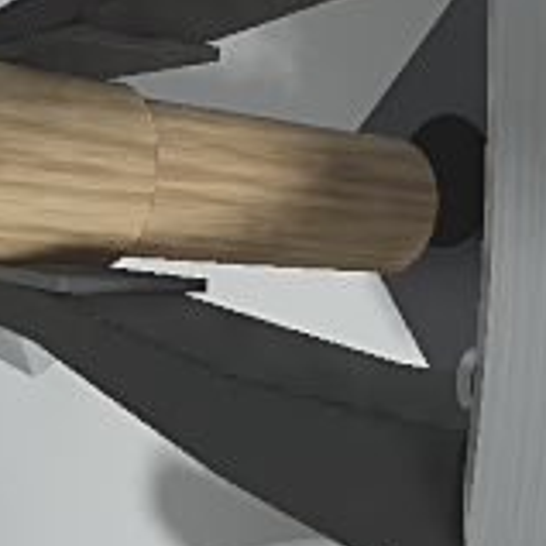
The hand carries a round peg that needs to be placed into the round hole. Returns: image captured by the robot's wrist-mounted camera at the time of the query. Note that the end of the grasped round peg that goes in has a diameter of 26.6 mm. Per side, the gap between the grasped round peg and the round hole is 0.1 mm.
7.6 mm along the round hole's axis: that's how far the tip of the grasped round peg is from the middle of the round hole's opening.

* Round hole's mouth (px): [444, 180]
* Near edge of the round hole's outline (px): [495, 183]
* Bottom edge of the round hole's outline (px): [438, 247]
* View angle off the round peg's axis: 45 degrees
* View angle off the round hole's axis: 42 degrees
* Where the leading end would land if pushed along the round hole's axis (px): [421, 207]
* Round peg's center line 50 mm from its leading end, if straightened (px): [190, 193]
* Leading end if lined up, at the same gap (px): [418, 178]
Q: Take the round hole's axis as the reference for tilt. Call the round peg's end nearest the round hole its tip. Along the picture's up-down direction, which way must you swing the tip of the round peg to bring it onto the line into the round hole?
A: Upward
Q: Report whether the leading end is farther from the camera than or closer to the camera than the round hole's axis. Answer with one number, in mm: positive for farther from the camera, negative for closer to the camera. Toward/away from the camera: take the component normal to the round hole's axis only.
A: 5.8
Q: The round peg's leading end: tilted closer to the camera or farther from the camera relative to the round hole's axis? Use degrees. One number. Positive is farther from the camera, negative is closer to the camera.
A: 0
